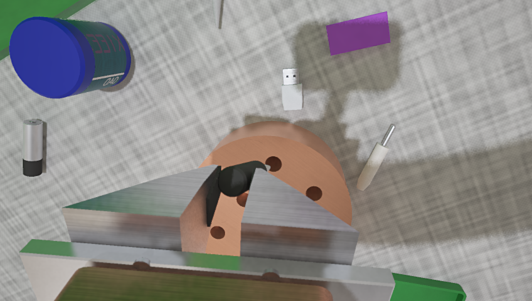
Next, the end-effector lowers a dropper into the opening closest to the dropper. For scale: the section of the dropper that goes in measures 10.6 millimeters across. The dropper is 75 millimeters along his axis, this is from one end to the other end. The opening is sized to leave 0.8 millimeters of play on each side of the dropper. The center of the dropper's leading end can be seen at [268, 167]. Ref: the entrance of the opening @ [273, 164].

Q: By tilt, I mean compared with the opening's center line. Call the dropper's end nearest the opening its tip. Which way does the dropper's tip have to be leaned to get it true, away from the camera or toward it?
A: Toward
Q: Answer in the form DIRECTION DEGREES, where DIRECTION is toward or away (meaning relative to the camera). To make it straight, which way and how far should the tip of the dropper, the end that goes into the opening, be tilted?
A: toward 15.1
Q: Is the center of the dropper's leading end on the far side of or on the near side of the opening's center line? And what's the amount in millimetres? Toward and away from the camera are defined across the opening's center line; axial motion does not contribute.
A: 7.5 mm to the near side
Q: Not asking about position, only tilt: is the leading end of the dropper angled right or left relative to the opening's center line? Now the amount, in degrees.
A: 9.7 deg right
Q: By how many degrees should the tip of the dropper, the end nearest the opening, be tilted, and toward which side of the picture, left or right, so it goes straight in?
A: 9.7° to the left
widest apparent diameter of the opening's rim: 17 px
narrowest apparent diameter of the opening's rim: 16 px
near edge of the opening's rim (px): [275, 156]
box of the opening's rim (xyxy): [265, 156, 281, 171]
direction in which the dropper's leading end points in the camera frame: [0.19, -0.02, 0.98]
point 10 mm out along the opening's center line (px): [272, 169]
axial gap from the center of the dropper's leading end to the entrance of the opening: 25.7 mm
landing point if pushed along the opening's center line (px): [272, 153]
